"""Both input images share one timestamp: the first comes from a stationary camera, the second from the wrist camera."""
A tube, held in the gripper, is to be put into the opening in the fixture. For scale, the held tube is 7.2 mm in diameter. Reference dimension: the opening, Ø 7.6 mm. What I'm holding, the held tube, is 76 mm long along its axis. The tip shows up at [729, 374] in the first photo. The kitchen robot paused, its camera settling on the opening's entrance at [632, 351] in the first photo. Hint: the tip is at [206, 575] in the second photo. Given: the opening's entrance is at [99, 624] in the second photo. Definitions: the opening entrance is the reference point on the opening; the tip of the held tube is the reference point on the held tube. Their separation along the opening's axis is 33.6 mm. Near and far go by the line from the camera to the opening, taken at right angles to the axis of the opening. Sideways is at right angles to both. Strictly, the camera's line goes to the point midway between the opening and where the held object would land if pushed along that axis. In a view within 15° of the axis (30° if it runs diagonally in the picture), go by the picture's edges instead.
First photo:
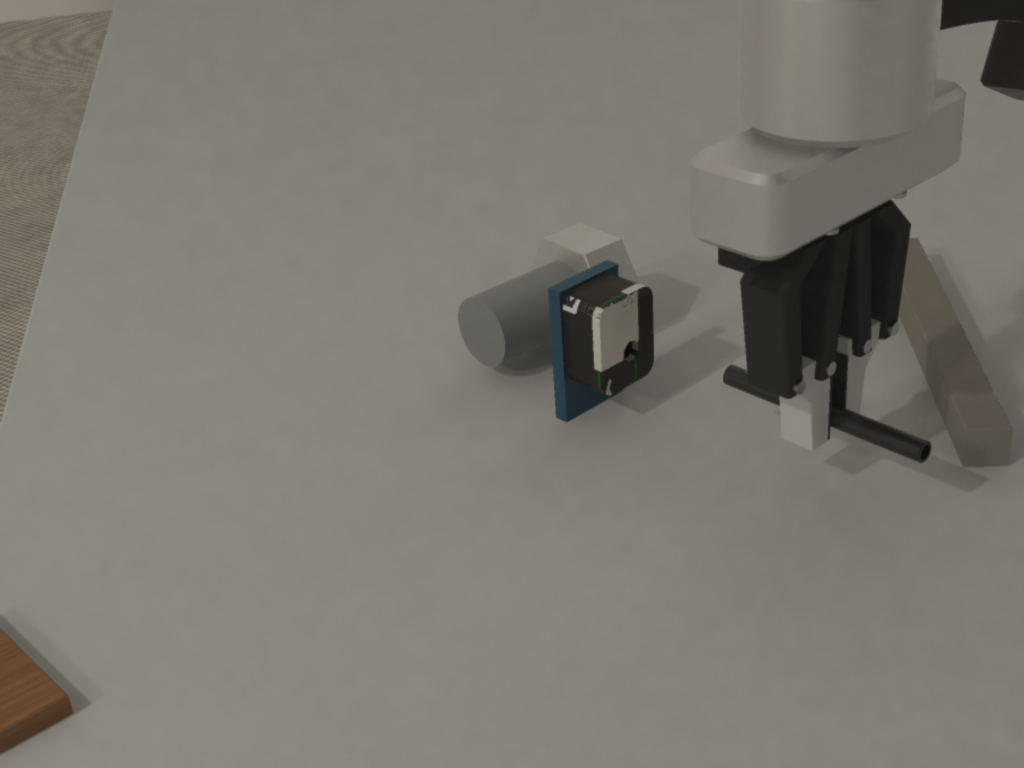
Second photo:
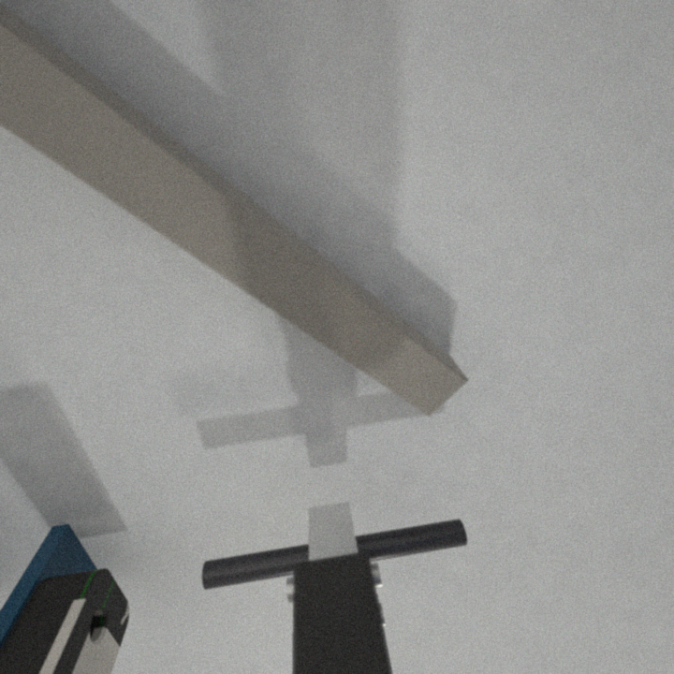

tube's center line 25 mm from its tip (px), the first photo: [789, 398]
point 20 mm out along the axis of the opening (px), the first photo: [676, 369]
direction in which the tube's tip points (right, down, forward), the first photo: [-0.69, -0.32, 0.66]
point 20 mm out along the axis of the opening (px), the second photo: [168, 613]
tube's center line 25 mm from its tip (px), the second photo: [292, 560]
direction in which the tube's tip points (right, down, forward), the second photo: [-0.99, 0.14, -0.04]
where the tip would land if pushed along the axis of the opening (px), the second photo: [86, 595]
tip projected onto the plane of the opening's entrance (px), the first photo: [654, 344]
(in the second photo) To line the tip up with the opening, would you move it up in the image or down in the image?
down
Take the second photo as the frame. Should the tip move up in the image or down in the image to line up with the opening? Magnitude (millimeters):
down, 7.8 mm
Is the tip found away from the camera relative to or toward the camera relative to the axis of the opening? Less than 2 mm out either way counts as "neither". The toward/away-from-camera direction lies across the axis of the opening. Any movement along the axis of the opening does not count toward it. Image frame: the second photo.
toward
